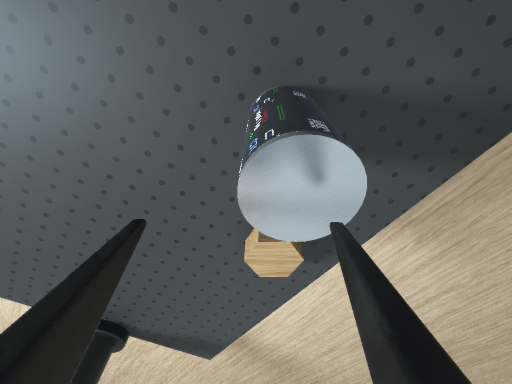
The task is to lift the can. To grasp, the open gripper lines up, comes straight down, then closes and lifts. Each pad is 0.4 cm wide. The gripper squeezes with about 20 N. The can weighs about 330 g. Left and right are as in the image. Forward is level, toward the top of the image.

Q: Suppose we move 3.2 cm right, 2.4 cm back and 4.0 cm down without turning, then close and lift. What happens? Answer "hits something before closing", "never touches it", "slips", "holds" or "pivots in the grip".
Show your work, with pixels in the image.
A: Open fingertips: (227, 210) and (357, 212)
Their height above the table: 10.1 cm
Way in: clear.
The fingers overlap it by 2.1 cm from their tips.
They meet a corner or a slope.
That's too steep for friction to hold.
Answer: slips
